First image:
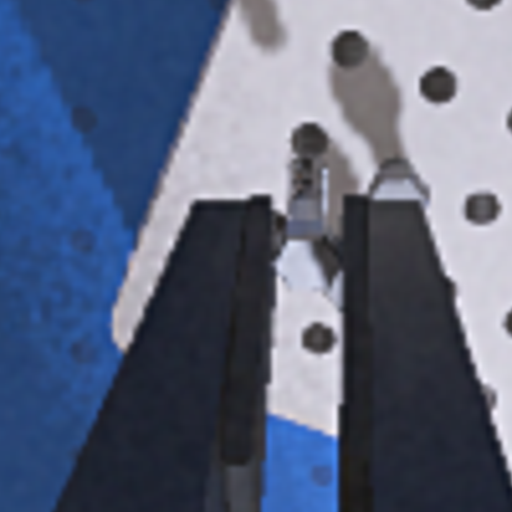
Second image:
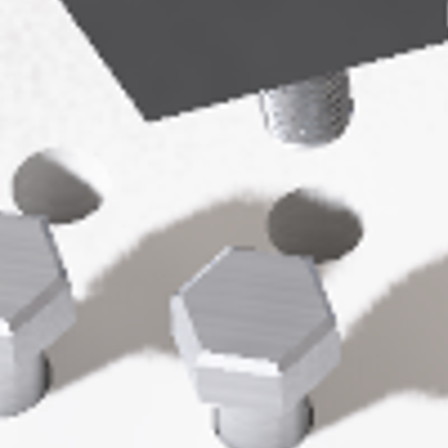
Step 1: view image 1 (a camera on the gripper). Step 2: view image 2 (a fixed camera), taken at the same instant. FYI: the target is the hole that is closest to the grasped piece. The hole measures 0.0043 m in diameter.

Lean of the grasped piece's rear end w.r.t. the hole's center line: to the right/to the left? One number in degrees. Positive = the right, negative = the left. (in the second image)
-5
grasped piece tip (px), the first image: x=307, y=168
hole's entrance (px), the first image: x=309, y=141
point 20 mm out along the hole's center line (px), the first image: x=302, y=217
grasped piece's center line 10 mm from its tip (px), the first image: x=307, y=215
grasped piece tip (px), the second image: x=309, y=114
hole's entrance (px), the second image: x=316, y=224
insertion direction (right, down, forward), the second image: [0.00, 0.62, 0.78]
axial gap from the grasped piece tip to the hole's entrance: 8 mm
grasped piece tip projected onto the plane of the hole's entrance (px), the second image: x=316, y=225
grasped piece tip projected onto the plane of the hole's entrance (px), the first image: x=310, y=141
